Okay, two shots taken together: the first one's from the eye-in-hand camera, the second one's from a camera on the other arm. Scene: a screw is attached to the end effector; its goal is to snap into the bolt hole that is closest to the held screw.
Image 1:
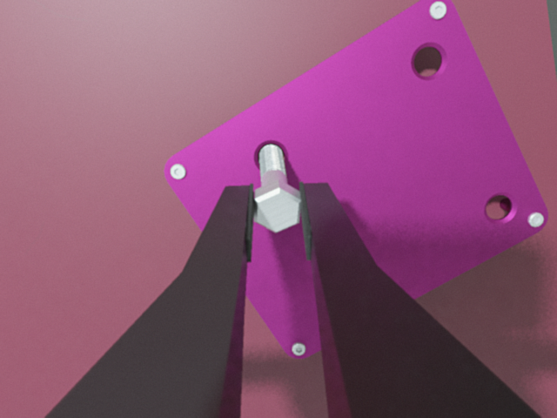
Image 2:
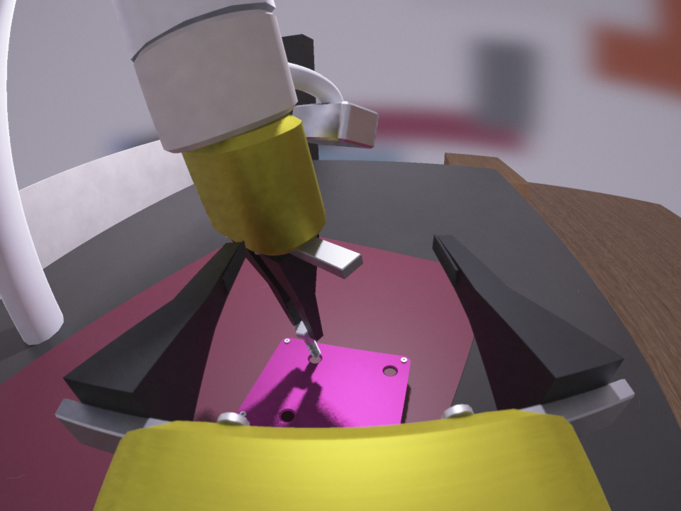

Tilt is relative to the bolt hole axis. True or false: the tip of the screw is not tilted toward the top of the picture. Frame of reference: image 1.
False
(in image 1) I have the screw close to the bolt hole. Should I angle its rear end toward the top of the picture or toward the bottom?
Top
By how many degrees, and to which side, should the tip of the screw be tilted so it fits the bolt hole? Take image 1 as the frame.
2° to the right
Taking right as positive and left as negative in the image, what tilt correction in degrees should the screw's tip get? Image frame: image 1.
2°
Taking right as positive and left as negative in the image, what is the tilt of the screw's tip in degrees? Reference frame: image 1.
-2°
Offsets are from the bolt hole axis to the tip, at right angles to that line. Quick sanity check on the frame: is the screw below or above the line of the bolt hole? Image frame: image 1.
Above
